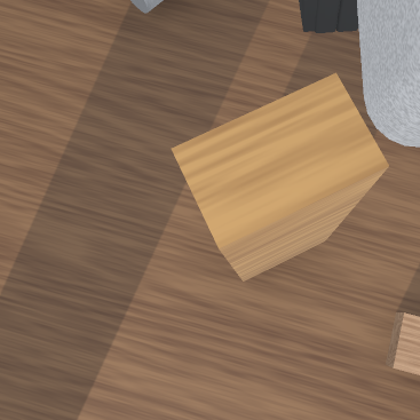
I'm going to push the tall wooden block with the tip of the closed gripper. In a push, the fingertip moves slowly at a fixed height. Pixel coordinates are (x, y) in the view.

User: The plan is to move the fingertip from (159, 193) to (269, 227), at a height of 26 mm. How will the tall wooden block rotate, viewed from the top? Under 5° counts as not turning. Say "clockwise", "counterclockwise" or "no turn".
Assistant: counterclockwise
